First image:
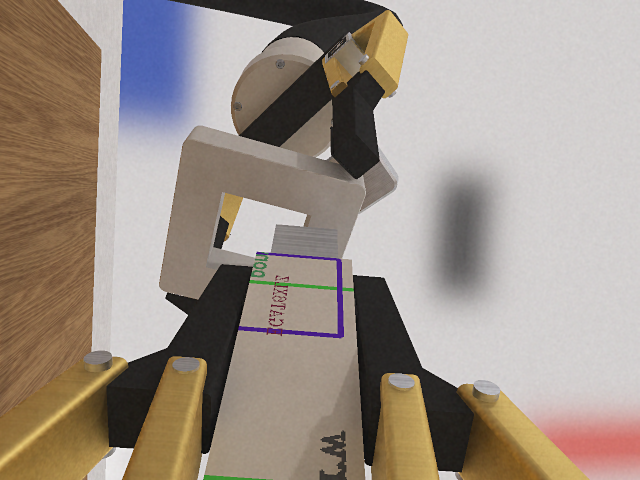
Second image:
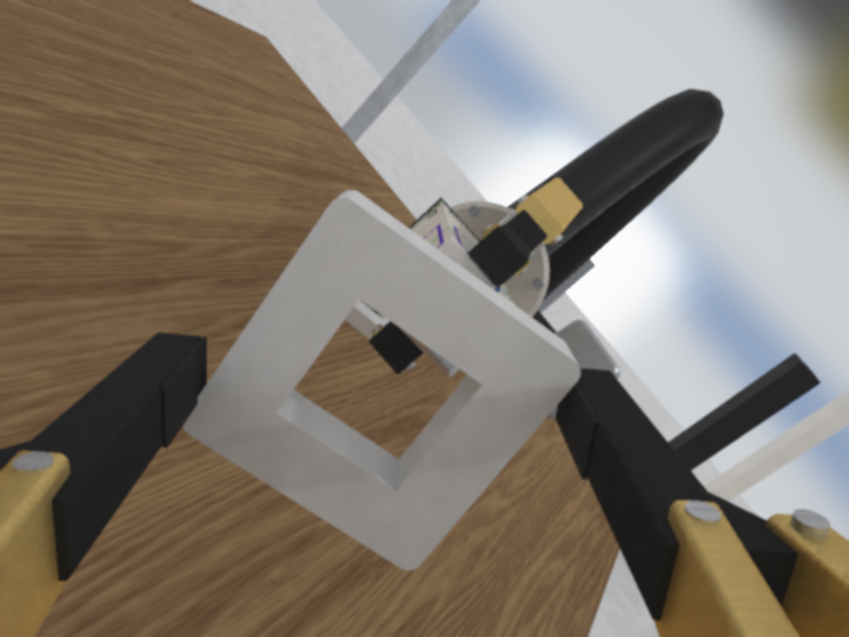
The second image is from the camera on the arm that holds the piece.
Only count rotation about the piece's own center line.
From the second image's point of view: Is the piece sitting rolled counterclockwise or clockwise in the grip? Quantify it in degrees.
clockwise, 31°

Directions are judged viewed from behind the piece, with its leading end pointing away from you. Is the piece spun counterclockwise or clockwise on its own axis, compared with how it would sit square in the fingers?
clockwise

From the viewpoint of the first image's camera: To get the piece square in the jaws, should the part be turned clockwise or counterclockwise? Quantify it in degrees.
clockwise, 31°
